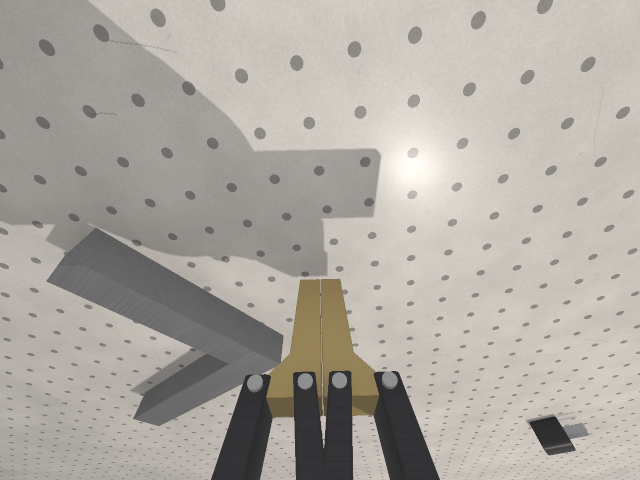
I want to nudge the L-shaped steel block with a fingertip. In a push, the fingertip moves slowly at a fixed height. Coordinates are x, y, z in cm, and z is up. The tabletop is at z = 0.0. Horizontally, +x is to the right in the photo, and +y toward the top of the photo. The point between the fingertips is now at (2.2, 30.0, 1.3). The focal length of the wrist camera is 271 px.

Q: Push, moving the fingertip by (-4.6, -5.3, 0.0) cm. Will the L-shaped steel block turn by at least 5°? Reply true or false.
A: true

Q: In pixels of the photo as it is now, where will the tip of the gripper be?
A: (239, 354)
